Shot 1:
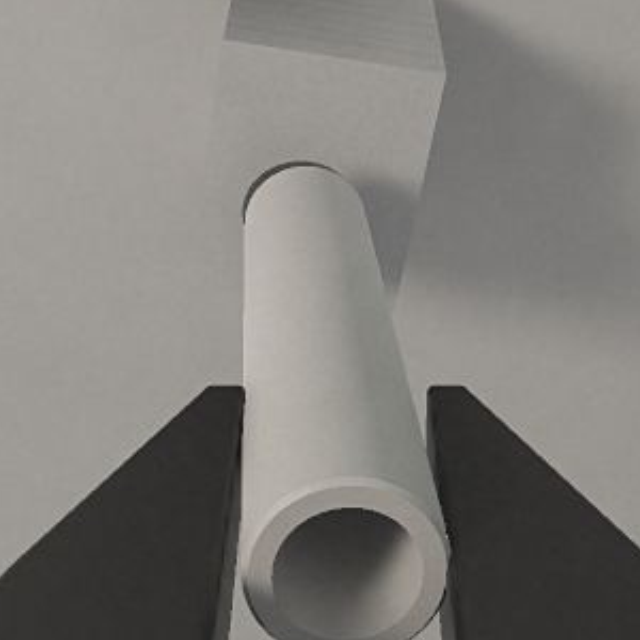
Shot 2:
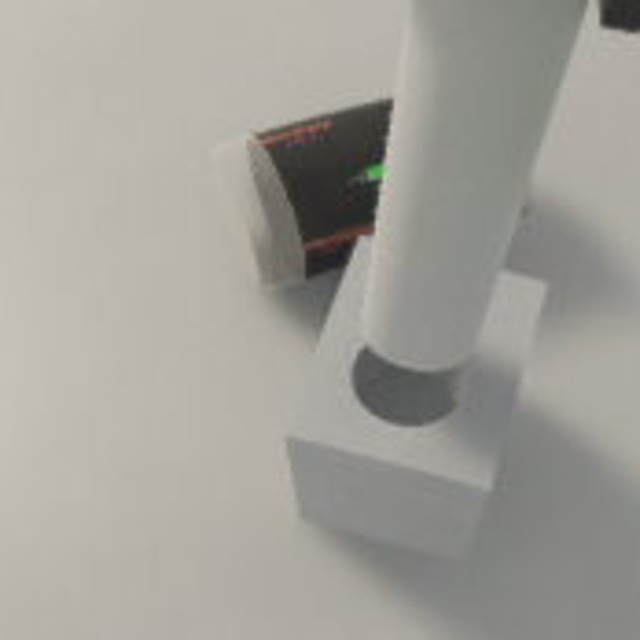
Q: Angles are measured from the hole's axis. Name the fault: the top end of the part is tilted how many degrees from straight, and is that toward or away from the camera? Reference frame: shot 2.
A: 10 degrees away from the camera

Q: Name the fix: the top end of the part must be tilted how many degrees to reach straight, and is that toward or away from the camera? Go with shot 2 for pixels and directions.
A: 10 degrees toward the camera

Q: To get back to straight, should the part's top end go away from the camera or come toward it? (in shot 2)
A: Toward

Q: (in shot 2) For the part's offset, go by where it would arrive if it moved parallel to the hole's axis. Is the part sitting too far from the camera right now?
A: Yes

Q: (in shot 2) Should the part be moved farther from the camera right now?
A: No

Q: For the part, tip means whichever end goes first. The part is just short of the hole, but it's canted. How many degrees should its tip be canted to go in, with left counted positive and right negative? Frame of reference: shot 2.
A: -4°

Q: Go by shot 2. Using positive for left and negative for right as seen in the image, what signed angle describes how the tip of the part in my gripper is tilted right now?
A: 4°

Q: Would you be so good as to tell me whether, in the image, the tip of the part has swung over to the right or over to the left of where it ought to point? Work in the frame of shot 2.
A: It has swung 4° over to the left.

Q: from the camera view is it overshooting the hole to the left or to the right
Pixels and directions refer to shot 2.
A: to the right
